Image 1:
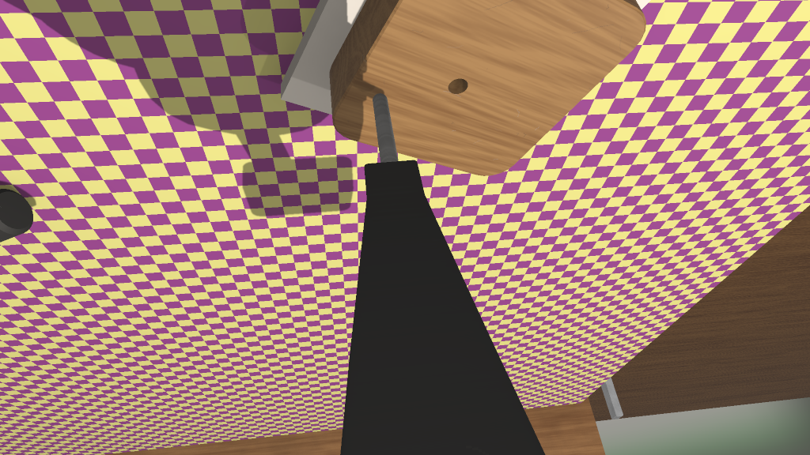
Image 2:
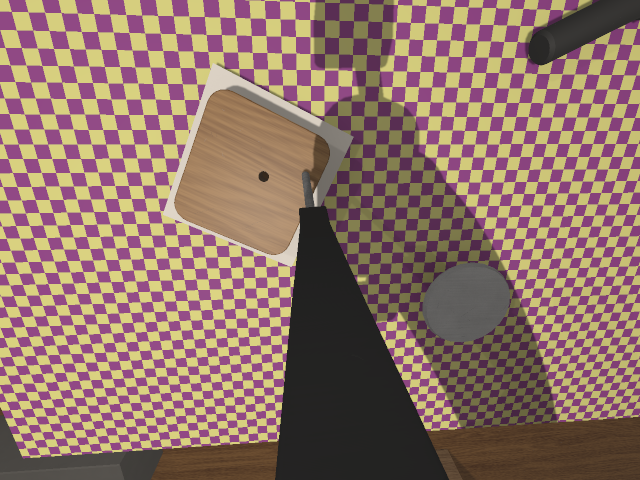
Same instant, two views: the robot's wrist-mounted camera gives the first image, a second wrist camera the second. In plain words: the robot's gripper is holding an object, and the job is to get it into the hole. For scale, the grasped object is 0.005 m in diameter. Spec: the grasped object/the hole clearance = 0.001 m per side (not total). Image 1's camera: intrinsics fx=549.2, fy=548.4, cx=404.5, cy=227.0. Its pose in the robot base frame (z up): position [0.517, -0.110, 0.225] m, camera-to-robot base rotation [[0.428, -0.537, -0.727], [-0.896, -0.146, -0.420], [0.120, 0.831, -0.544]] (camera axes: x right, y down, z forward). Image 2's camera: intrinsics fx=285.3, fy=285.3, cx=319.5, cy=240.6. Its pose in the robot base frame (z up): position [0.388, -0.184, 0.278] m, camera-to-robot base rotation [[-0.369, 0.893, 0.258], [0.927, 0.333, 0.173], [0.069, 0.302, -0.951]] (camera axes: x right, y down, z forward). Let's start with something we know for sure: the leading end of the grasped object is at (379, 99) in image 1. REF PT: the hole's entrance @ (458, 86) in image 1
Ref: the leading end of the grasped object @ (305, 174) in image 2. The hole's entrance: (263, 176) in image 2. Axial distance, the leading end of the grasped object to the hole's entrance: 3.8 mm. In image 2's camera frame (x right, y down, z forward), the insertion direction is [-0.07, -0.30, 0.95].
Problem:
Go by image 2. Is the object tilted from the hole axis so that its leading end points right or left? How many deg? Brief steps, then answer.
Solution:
Leading end at (305, 174)
30 mm back along its center line: (308, 196)
If it were straight, that would be at (306, 179)
The difference has a component of 1.9 px right
At about 1.77 px/mm, that's 1.9 / 1.77 = 1.1 mm
Its tail end leans asin(1.1 / 30) = 2° that way, so its leading end points left
Answer: left, 2°

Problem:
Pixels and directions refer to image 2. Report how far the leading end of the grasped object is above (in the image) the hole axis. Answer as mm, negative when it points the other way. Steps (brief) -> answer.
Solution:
Leading end at (305, 174), hole at (263, 176)
Gap along the axis ≈ 3.8 mm
Pushed straight in, it lands at (305, 174)
Its miss has a component of 2.1 px up in the image
Scale that way ≈ 1.53 px/mm
Offset = 2.1 / 1.53 = 1.4 mm
Answer: 1.4

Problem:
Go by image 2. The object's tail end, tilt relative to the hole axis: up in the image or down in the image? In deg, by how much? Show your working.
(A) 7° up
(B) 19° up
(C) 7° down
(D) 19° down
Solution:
Leading end at (305, 174)
30 mm back along its center line: (308, 196)
If it were straight, that would be at (306, 179)
The difference has a component of 17.8 px down in the image
At about 1.78 px/mm, that's 17.8 / 1.78 = 10.0 mm
Its tail end leans asin(10.0 / 30) = 19° that way, so its leading end points up in the image
Answer: D

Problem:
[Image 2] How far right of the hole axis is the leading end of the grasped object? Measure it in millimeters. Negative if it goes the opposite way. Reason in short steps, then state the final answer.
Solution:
Leading end at (305, 174), hole at (263, 176)
Gap along the axis ≈ 3.8 mm
Pushed straight in, it lands at (305, 174)
Its miss has a component of 41.8 px right
Scale that way ≈ 1.51 px/mm
Offset = 41.8 / 1.51 = 27.7 mm
Answer: 27.7
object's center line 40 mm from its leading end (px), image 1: (388, 158)
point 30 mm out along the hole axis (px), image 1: (474, 151)
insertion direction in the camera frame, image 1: [-0.12, -0.83, 0.54]
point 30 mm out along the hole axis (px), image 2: (257, 181)
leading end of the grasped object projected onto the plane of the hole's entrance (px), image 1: (378, 92)

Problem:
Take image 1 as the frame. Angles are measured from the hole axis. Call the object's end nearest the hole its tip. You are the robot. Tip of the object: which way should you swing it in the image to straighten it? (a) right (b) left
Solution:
a

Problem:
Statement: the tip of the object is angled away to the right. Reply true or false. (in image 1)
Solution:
false

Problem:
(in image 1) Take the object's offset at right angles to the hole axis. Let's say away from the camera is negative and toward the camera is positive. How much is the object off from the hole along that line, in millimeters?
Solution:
+5.0 mm

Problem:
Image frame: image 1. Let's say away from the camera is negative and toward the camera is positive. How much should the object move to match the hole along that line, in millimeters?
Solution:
-5.0 mm

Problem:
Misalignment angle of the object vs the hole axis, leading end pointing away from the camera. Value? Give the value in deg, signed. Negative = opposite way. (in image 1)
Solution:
19

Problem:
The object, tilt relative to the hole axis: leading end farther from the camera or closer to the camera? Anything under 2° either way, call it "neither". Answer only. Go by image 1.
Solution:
farther
